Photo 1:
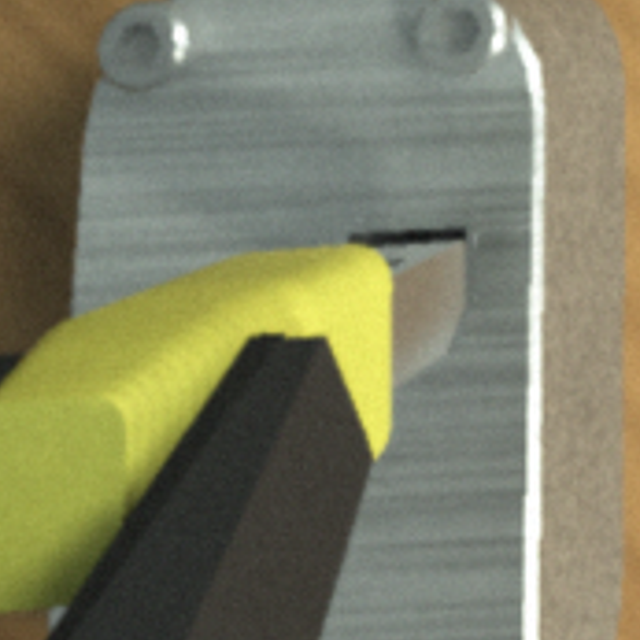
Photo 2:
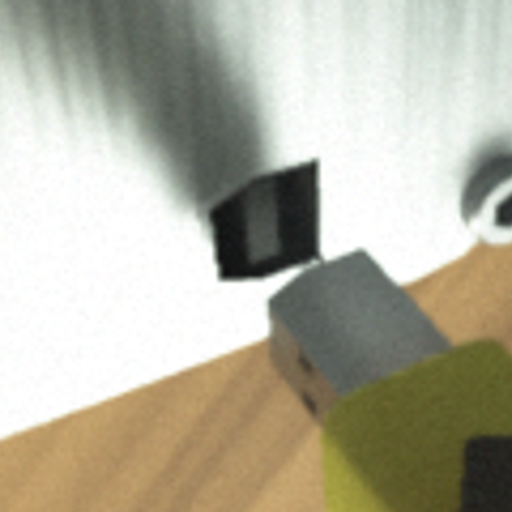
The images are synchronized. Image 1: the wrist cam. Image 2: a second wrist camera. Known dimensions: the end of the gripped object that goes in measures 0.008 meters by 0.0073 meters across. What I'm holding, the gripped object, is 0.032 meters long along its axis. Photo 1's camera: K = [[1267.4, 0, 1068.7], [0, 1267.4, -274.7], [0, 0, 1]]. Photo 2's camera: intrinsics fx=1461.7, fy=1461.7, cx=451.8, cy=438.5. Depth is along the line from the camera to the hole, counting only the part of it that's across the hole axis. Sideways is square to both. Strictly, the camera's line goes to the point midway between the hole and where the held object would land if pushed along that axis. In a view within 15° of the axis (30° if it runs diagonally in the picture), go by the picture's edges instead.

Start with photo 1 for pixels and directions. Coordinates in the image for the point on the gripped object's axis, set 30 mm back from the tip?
x=65, y=488

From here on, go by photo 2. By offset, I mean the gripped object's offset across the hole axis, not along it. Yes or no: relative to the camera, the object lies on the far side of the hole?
Yes

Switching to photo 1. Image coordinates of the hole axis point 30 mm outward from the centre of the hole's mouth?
x=90, y=454

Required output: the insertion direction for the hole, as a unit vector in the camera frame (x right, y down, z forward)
[0.01, 0.16, 0.99]

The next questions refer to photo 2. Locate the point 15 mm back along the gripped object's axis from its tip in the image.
x=437, y=458

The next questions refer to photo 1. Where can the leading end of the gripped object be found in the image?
x=407, y=299

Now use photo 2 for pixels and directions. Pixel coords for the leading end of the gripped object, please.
x=315, y=308

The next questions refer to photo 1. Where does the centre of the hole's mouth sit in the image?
x=405, y=286

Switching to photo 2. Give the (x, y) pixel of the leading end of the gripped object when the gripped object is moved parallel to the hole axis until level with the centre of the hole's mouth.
x=276, y=260

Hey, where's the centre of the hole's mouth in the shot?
x=267, y=227

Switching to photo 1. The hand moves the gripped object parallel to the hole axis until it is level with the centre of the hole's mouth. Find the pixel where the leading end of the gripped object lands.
x=446, y=278

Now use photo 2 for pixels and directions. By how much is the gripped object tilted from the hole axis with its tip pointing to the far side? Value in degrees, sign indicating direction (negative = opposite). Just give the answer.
0
